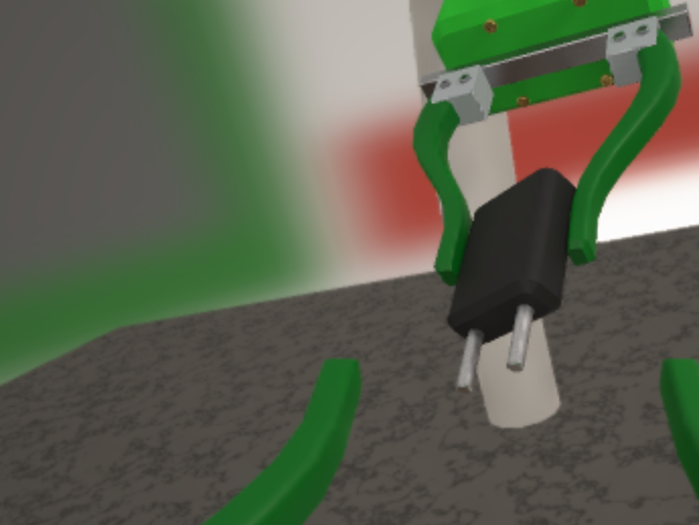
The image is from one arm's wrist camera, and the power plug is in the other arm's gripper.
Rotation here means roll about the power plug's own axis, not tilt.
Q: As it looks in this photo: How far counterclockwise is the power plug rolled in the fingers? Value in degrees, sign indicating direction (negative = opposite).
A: +23
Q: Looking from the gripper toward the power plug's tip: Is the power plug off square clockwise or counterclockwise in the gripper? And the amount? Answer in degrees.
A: Clockwise, 23 degrees
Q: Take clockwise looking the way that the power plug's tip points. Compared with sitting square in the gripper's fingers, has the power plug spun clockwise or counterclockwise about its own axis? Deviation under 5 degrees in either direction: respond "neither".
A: Clockwise
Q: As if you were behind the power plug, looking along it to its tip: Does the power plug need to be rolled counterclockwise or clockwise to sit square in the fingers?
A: Counterclockwise
